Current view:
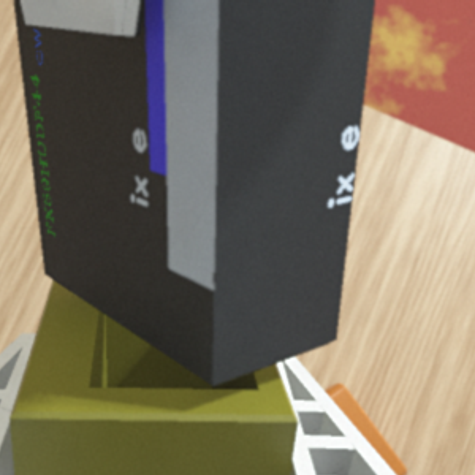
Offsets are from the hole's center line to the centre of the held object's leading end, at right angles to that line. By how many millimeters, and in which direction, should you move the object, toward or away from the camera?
5.2 mm away from the camera
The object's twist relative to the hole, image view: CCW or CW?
CCW
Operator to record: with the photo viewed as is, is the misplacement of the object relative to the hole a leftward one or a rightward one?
Rightward
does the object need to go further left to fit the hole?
yes
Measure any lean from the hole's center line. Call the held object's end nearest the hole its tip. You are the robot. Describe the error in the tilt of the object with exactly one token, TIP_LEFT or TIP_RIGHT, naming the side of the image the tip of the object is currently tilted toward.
TIP_RIGHT
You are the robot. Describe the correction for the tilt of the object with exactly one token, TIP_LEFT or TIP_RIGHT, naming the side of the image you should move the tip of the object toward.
TIP_LEFT
